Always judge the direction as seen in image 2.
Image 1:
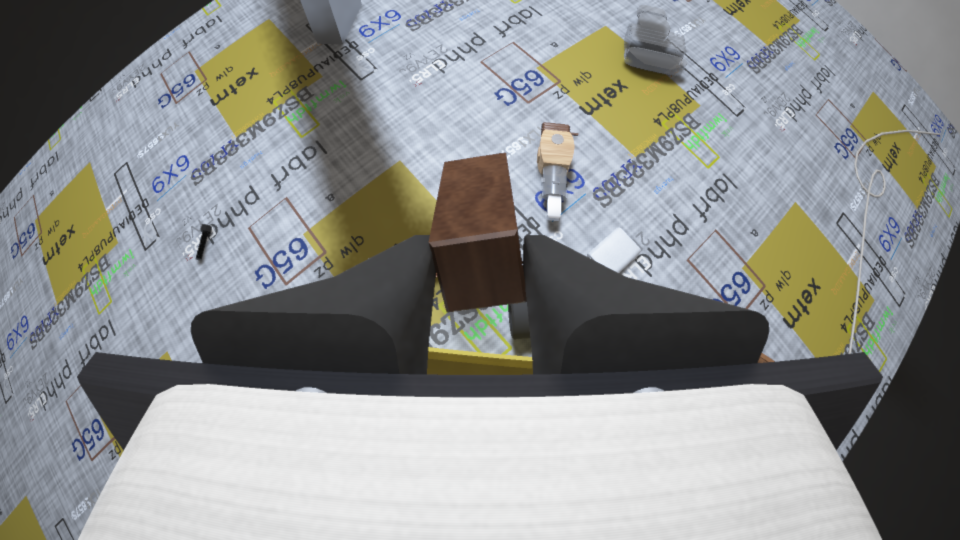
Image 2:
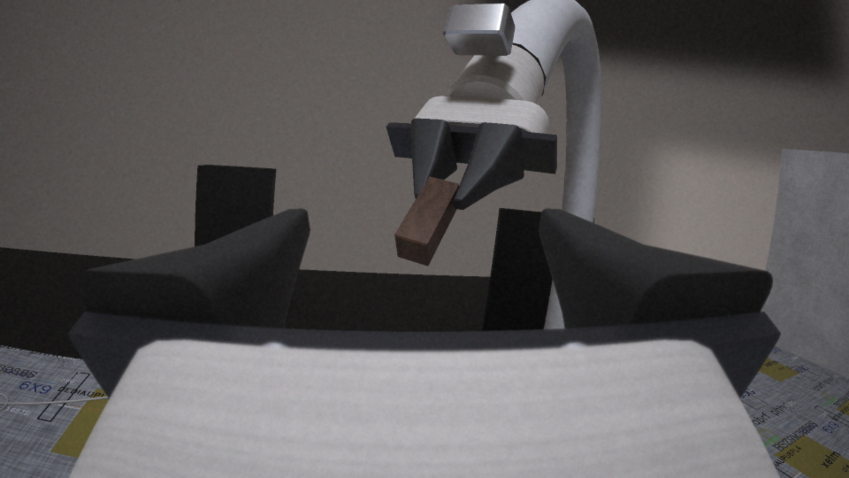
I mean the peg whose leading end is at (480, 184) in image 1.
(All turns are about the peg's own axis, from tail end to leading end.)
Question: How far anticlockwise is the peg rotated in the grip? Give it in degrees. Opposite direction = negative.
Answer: -9.4
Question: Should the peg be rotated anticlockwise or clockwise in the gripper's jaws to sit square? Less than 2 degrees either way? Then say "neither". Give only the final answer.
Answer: anticlockwise
